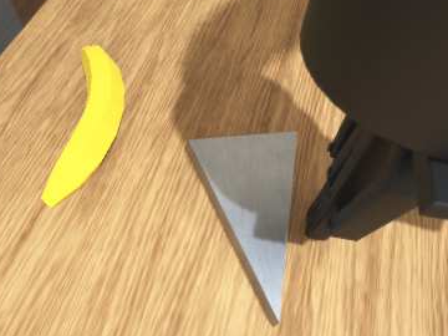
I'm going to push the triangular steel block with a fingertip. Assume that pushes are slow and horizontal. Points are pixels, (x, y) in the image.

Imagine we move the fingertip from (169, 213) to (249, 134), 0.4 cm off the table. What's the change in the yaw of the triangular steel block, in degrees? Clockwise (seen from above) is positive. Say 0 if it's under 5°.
42
